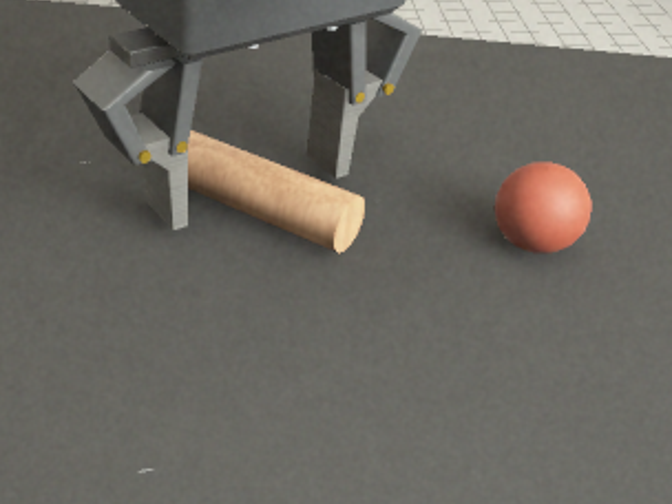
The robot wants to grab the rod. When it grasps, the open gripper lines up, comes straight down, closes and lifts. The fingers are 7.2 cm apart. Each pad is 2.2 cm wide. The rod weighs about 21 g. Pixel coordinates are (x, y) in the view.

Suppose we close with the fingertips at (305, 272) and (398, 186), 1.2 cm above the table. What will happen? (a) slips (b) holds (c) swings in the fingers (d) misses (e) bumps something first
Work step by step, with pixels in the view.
Way in: clear.
The fingers overlap it by 1.1 cm from their tips.
Width at the pads: 2.2 cm
Once gripped, the pads press on it about 5° from head-on.
Weight: about 21 g
Center of mass: (260, 188), 3.9 cm horizontally from the middle of where it's gripped
The pads can hold that.
Answer: b
